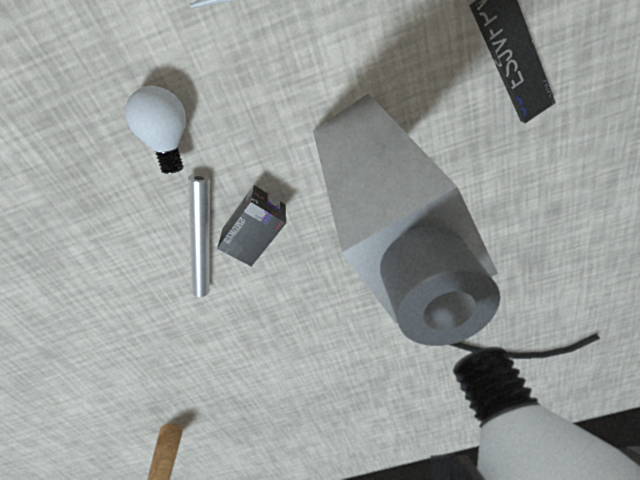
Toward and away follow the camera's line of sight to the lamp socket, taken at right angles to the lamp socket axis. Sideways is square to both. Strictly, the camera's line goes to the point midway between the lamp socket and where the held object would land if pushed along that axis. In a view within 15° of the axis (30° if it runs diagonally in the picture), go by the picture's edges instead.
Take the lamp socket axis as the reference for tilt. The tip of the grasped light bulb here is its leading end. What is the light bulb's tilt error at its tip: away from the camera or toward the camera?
The tip is off by 14° toward the camera.
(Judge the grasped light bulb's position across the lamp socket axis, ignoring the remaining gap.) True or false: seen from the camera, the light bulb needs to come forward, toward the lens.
False
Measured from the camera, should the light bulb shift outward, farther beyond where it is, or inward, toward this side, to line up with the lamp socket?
Outward
